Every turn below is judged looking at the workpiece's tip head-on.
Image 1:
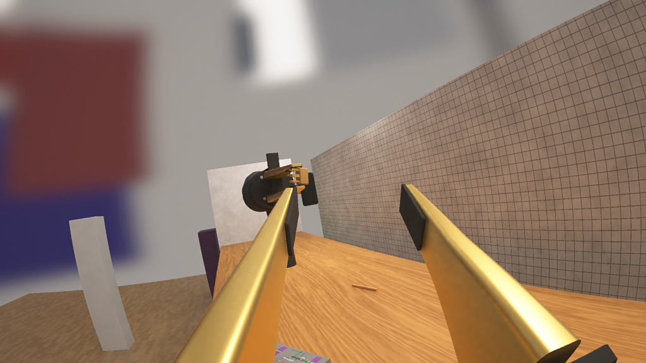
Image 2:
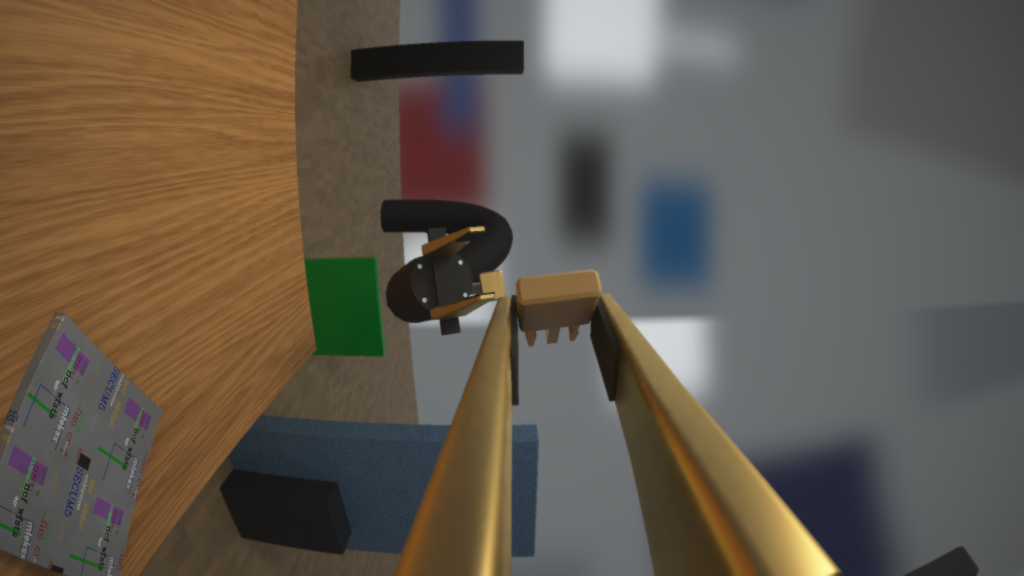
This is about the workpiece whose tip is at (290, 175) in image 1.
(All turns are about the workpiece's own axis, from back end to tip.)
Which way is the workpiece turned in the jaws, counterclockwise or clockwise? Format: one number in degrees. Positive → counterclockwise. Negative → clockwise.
-5.9
